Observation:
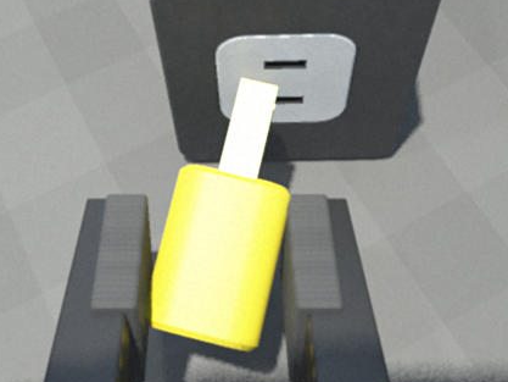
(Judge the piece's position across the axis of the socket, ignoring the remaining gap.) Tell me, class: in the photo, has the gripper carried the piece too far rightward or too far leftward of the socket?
It has carried it too far leftward.
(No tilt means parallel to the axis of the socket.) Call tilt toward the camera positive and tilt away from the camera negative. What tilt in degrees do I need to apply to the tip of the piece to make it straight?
-15°
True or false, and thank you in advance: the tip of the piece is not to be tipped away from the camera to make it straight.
False
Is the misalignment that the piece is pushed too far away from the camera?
No
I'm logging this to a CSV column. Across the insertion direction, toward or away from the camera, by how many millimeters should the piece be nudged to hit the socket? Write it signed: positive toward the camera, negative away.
-4.3
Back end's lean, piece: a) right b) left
b
